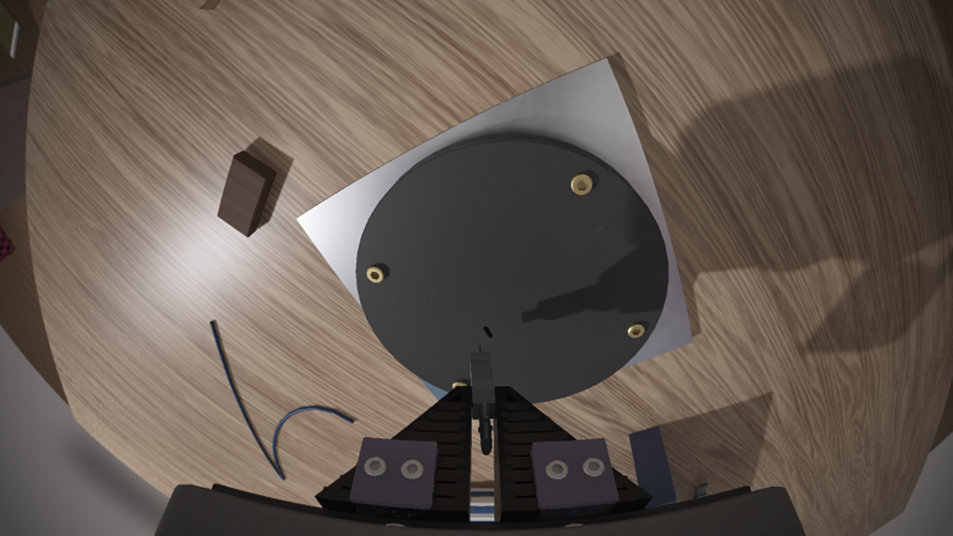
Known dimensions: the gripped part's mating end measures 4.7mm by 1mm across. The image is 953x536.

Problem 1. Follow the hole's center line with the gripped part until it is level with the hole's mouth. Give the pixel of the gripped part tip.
(482, 329)

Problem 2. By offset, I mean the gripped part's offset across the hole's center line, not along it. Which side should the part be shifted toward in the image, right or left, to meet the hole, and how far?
Right, 2 mm

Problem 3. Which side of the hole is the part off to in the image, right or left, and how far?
Left, 2 mm

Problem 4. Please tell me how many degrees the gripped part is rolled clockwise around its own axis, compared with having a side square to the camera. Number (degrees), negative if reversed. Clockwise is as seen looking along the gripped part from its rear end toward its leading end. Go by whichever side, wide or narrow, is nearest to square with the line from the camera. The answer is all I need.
3.8

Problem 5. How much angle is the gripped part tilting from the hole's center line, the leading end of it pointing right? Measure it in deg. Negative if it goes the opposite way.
-7.5

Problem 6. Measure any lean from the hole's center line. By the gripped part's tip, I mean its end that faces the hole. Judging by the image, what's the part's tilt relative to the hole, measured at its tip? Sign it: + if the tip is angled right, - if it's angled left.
-7.5°

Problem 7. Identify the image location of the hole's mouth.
(488, 332)

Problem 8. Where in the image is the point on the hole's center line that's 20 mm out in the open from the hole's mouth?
(483, 372)

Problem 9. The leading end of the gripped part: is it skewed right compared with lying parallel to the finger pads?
no

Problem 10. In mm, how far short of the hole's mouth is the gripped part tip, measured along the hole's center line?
11 mm

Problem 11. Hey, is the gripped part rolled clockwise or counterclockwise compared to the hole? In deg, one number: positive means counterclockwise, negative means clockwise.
-28.1

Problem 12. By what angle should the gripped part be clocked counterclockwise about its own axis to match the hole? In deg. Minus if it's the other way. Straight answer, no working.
28.1

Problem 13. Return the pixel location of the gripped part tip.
(479, 350)

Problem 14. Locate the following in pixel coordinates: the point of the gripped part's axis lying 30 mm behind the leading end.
(484, 420)

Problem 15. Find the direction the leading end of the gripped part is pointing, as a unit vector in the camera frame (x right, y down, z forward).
[-0.04, -0.48, 0.88]

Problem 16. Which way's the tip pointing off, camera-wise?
Away from the camera.

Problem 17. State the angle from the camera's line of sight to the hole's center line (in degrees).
40.8°

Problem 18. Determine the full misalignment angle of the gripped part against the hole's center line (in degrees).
8.3°
